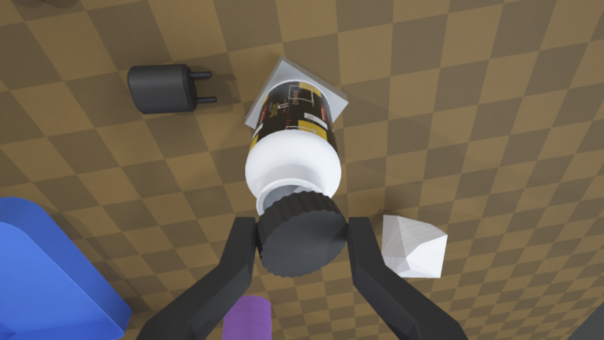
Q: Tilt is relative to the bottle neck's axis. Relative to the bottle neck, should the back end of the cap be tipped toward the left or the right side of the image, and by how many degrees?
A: Toward the left side, 19 degrees

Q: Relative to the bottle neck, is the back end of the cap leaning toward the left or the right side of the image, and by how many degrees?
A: Toward the right side, 19 degrees

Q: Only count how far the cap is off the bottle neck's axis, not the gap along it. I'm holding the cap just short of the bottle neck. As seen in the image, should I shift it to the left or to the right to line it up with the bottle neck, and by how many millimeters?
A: To the left, 2.8 mm

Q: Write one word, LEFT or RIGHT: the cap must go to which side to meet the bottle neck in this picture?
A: LEFT
